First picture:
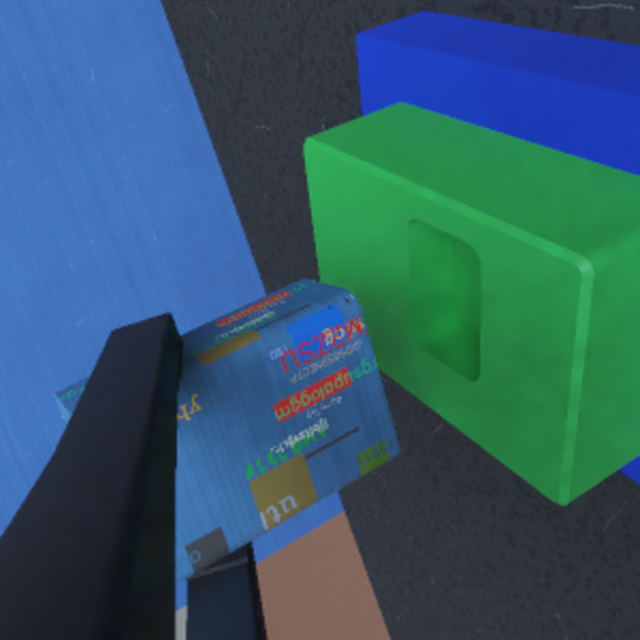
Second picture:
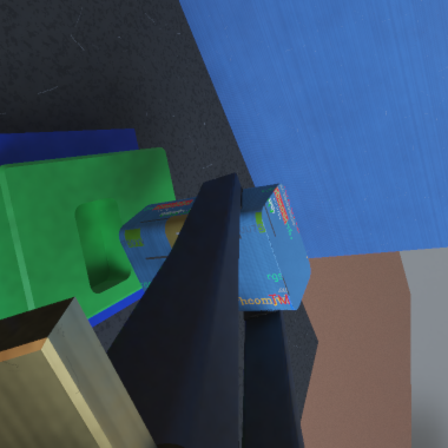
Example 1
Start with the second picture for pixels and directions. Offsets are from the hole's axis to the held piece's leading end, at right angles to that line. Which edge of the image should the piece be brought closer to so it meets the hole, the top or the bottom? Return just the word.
top
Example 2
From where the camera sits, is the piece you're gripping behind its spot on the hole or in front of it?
In front
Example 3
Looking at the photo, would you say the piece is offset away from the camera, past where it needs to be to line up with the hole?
No
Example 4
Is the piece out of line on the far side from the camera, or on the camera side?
On the camera side, 10.5 mm.
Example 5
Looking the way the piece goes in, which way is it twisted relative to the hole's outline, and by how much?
Counterclockwise, 17°
